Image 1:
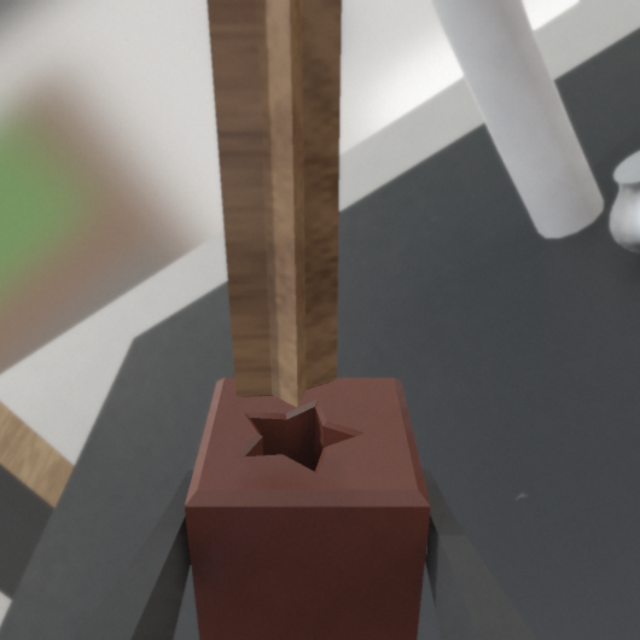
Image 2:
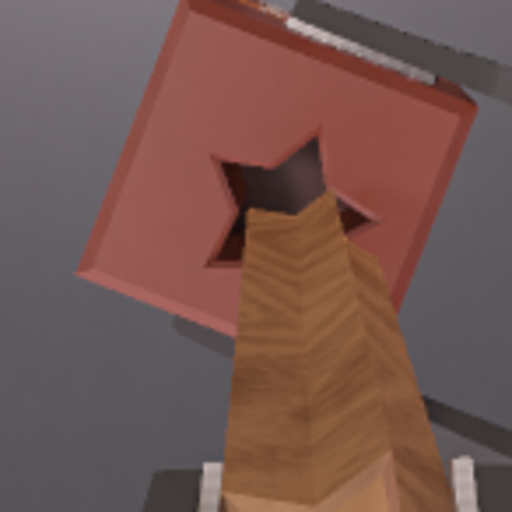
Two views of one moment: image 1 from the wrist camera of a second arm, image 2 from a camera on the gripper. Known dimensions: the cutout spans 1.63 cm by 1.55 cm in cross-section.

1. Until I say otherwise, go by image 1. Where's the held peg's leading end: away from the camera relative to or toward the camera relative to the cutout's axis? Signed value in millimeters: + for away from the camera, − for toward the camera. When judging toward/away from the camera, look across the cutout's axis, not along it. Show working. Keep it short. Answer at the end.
Tip at (283, 382), cutout at (296, 433)
Gap along the axis ≈ 9.7 mm
Pushed straight in, it lands at (284, 444)
Its miss has a component of 11.5 px toward the camera
Scale that way ≈ 4.09 px/mm
Offset = 11.5 / 4.09 = 2.8 mm
Final answer: -2.8

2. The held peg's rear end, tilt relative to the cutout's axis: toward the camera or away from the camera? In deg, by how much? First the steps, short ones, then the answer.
Tip at (283, 382)
30 mm back along its center line: (275, 144)
If it were straight, that would be at (277, 142)
The difference has a component of 2.1 px toward the camera
At about 1.63 px/mm, that's 2.1 / 1.63 = 1.3 mm
Its rear end leans asin(1.3 / 30) = 2° that way, so its tip points away from the camera
Final answer: Toward, 2 degrees
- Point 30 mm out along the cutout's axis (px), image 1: (292, 222)
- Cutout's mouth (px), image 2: (285, 215)
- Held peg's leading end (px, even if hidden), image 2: (305, 254)
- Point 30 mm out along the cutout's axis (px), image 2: (273, 261)
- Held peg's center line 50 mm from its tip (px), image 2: (316, 376)
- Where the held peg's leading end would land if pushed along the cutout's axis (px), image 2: (307, 240)
